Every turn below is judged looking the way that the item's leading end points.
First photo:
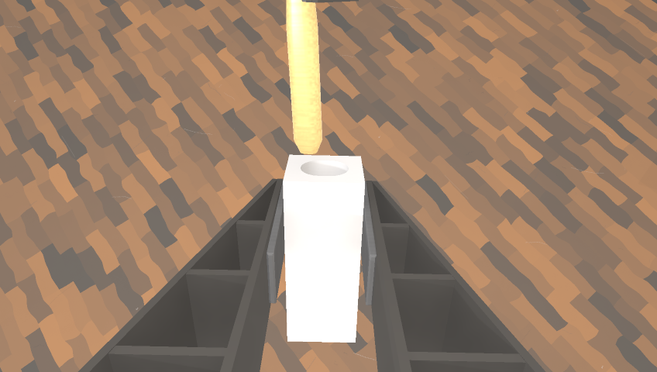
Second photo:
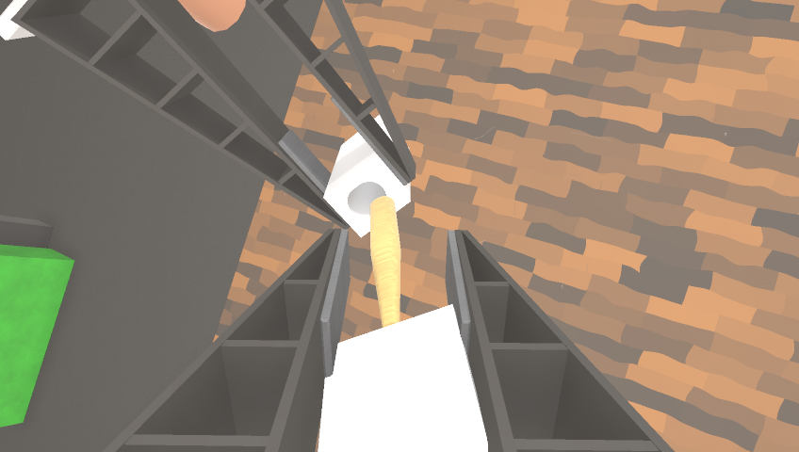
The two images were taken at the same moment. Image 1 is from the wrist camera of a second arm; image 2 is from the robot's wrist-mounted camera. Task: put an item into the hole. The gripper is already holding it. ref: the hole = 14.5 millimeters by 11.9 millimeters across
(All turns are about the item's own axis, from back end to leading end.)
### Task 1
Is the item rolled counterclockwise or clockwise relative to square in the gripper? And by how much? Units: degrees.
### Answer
Counterclockwise, 21°
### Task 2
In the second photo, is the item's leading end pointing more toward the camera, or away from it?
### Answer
Away
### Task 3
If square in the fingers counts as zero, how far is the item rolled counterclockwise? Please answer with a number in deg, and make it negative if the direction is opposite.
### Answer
21
